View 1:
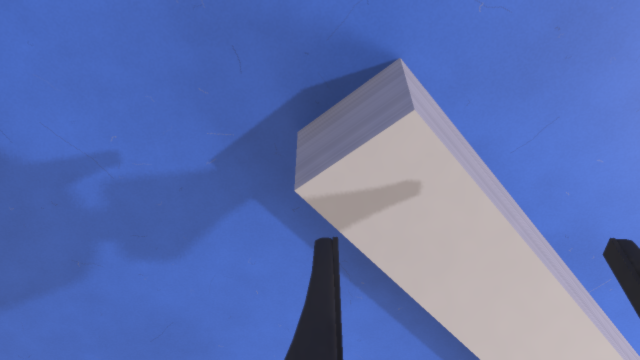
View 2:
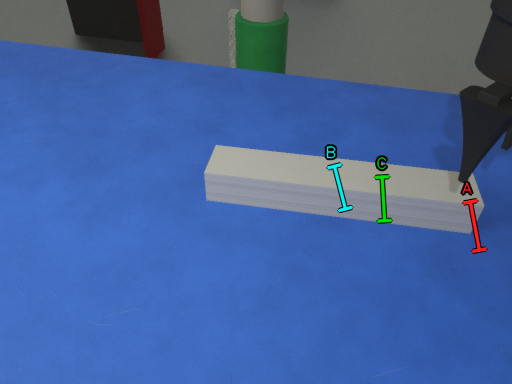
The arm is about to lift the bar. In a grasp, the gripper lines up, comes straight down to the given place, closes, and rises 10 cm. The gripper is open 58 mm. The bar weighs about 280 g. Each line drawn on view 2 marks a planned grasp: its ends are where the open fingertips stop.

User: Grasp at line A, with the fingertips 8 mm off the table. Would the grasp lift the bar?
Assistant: No

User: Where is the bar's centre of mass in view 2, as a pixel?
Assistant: (336, 187)
